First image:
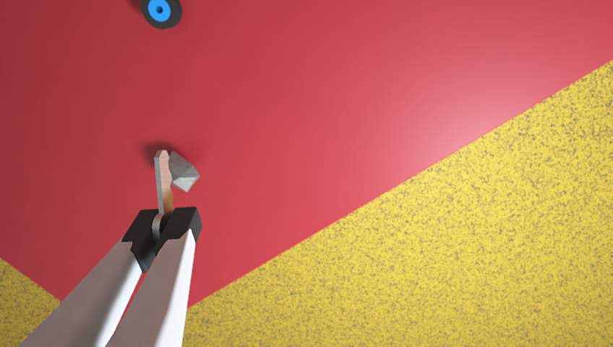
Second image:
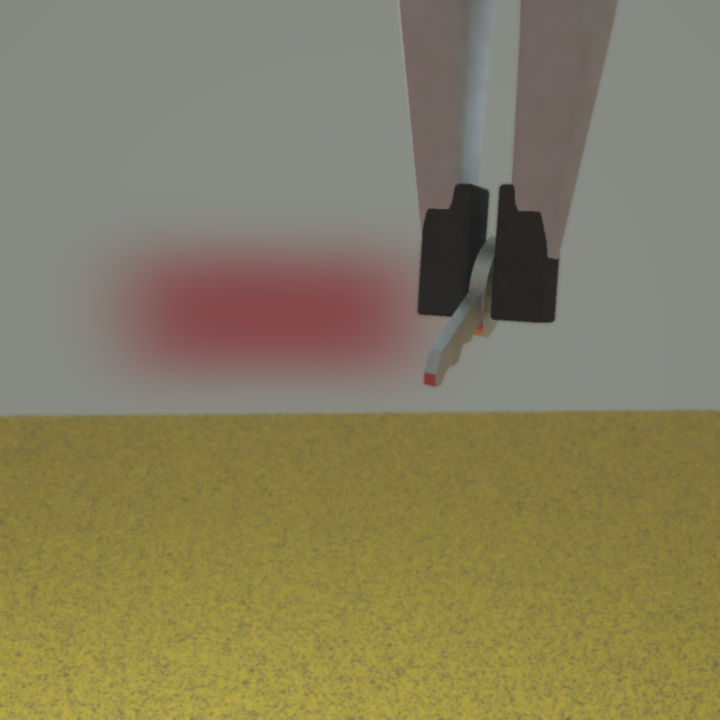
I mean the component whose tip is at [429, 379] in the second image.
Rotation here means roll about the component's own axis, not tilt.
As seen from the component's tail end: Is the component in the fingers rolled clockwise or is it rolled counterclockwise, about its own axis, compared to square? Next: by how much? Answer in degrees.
counterclockwise, 9°
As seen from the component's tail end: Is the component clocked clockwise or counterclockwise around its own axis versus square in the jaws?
counterclockwise
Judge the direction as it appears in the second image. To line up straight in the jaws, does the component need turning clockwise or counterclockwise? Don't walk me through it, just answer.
counterclockwise
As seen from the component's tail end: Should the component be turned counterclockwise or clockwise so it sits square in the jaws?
clockwise
